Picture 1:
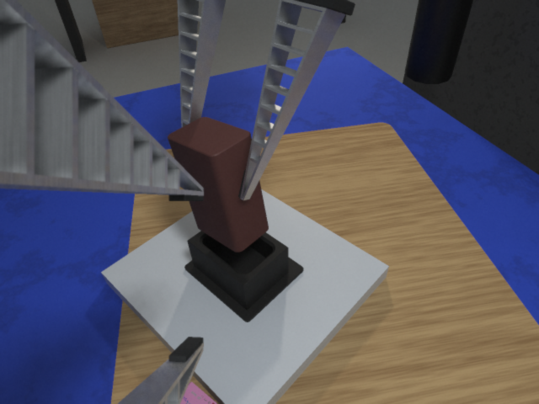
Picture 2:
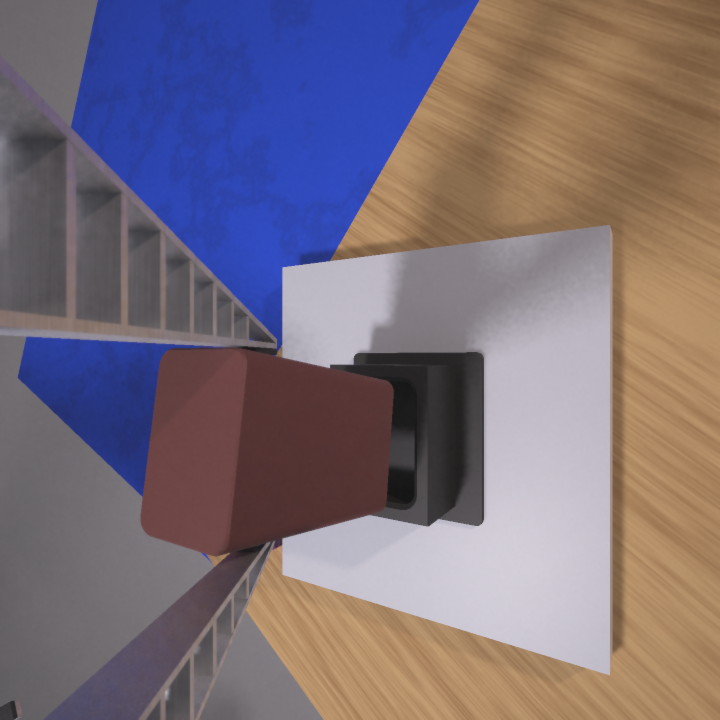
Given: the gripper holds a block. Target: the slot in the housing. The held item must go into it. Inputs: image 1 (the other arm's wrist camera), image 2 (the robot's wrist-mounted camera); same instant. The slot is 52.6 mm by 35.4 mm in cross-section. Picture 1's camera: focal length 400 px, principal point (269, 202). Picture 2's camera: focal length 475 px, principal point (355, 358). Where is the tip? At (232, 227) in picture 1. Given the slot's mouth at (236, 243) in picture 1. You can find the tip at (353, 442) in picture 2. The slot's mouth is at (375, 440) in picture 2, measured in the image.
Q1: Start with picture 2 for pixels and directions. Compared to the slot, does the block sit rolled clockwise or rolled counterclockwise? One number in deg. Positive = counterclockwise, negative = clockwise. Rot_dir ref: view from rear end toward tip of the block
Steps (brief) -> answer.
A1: Across its tip, its midline runs from (348, 505) to (357, 380)
Matched to the slot, that would run from (348, 505) to (357, 380)
So it's rolled about 0°
Answer: 0
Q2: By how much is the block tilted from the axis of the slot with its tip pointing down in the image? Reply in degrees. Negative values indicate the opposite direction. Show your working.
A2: Tip at (353, 442)
50 mm back along its center line: (270, 443)
If it were straight, that would be at (270, 466)
The difference has a component of 21.7 px up in the image
At about 3.17 px/mm, that's 21.7 / 3.17 = 6.8 mm
Its rear end leans asin(6.8 / 50) = 8° that way, so its tip points down in the image
Answer: 8
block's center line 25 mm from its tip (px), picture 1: (225, 202)
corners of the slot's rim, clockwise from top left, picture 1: (199, 239), (231, 216), (275, 247), (243, 274)
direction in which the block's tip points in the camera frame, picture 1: [0.14, 0.78, 0.60]
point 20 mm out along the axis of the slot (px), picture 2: (351, 448)
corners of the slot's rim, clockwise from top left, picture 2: (341, 380), (412, 382), (412, 507), (341, 494)
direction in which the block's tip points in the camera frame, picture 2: [0.52, 0.14, 0.84]
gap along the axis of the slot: 17.7 mm
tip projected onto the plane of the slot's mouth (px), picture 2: (374, 436)
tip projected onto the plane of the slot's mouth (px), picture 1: (234, 242)
